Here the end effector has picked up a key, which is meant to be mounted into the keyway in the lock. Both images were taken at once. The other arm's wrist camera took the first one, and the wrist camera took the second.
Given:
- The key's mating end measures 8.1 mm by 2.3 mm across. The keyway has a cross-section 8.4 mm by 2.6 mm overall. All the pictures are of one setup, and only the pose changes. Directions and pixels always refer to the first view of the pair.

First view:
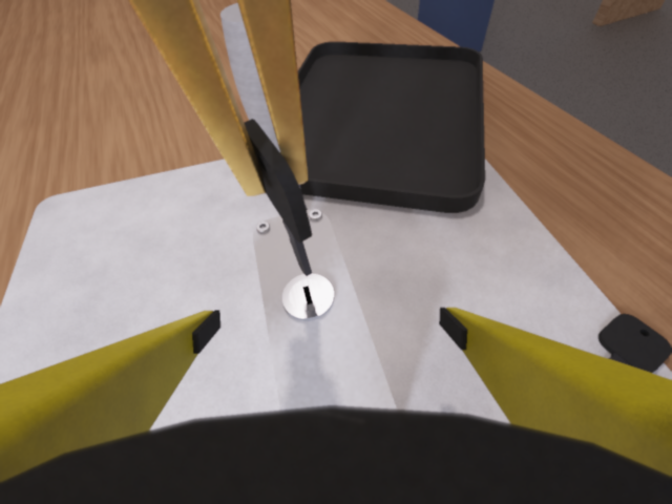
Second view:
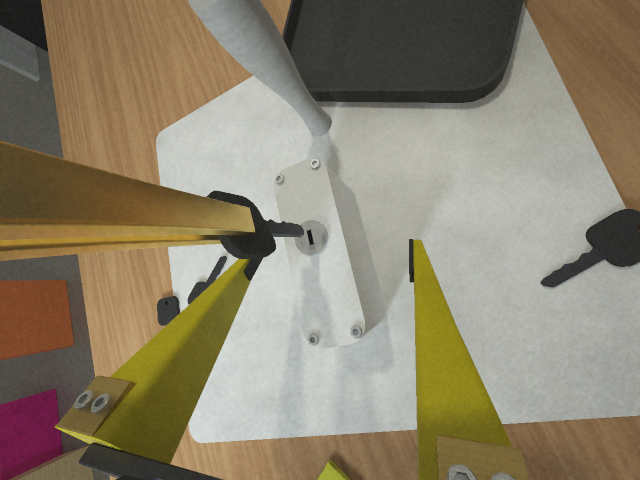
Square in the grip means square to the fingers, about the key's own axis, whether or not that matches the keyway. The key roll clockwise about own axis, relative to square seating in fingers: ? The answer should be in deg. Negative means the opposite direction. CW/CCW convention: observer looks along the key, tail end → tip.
-16
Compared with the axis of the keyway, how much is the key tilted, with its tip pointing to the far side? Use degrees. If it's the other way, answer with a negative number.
6
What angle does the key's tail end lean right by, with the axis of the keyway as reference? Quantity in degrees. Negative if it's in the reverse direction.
-3
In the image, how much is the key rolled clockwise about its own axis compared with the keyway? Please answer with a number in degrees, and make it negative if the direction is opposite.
-16
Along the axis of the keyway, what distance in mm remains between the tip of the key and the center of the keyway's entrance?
12.7 mm

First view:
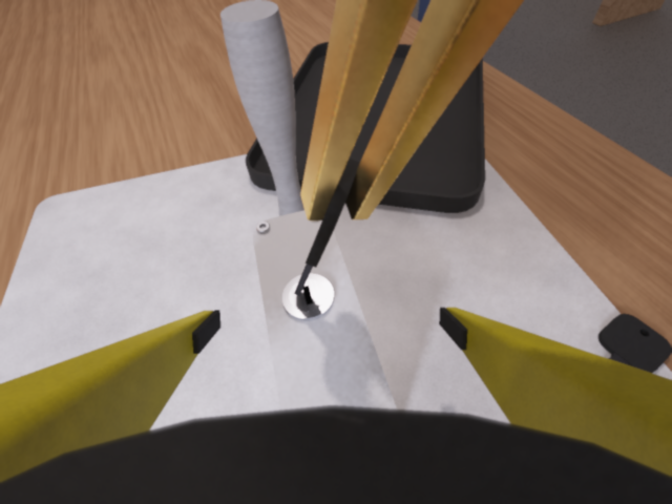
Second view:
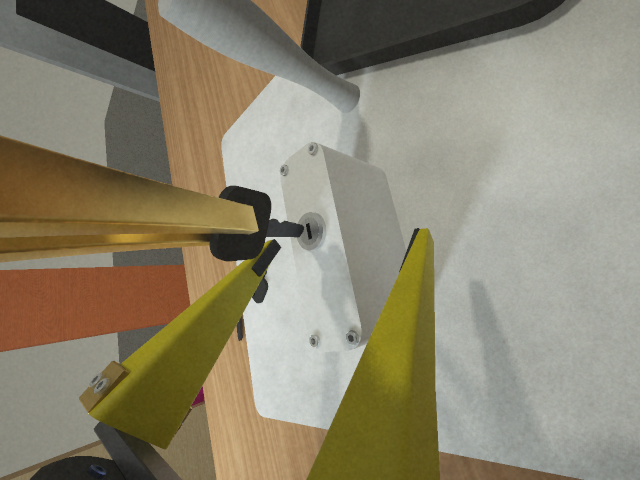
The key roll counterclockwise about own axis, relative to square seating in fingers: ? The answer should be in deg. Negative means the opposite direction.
-30
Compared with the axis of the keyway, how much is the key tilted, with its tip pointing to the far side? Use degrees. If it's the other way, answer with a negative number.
8
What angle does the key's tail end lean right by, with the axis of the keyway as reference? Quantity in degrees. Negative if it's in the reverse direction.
18
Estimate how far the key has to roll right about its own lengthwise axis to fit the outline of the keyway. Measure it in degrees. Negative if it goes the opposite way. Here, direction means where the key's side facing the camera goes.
30
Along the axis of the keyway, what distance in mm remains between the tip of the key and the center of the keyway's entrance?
1.9 mm

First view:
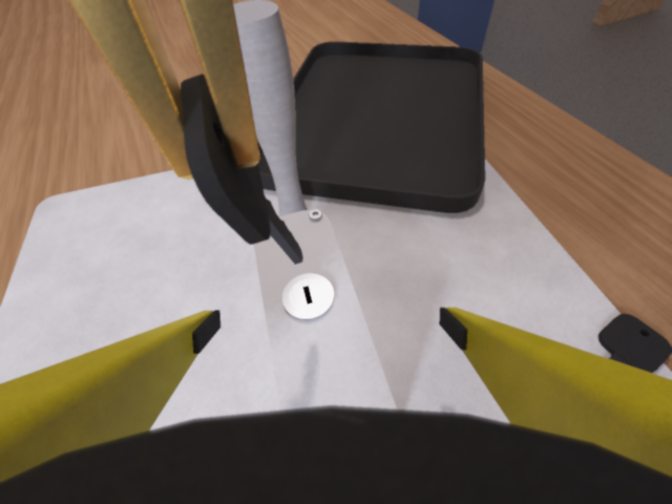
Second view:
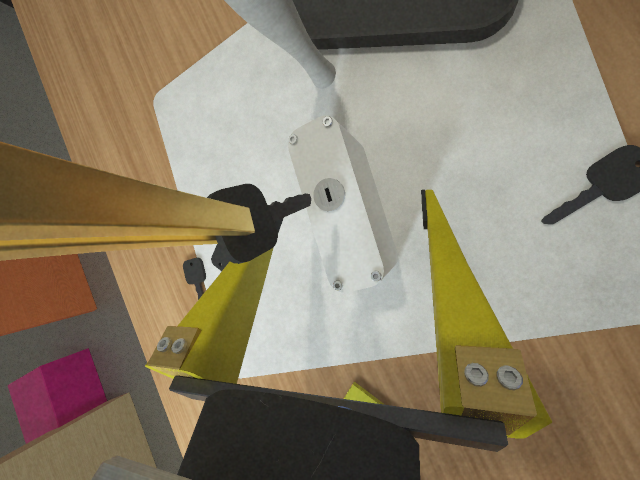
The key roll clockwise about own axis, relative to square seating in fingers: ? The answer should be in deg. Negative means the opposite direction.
2
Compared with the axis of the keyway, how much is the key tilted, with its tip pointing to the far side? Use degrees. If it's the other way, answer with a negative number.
13
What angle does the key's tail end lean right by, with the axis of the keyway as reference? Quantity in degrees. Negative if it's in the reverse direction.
-11
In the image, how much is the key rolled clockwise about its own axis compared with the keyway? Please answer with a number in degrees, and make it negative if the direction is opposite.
3
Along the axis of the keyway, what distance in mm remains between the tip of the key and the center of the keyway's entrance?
30.0 mm

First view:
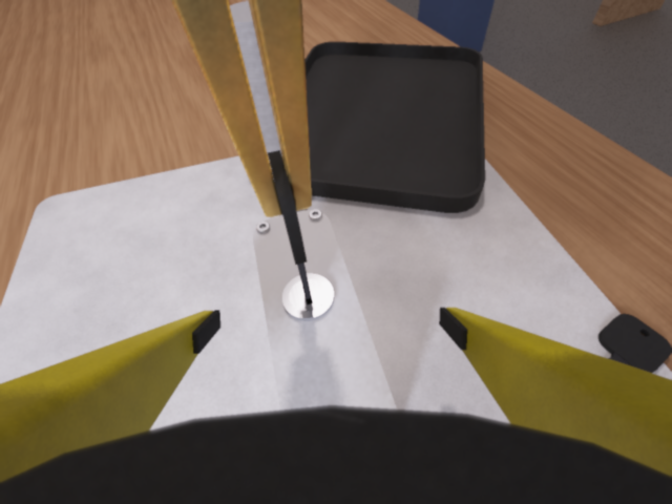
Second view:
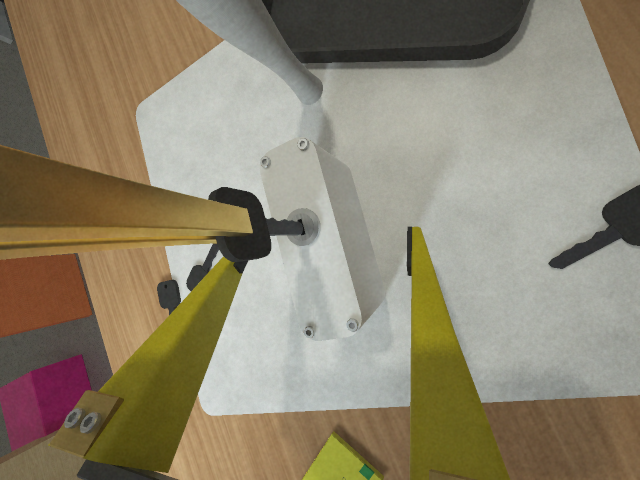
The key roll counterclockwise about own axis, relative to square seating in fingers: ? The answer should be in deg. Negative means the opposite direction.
-1
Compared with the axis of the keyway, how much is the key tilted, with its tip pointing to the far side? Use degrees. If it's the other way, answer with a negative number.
0
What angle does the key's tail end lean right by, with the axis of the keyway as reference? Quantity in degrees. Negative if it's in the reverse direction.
0
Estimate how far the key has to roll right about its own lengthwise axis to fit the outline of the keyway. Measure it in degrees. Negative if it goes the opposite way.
0
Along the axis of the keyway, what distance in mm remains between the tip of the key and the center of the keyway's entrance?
0.9 mm
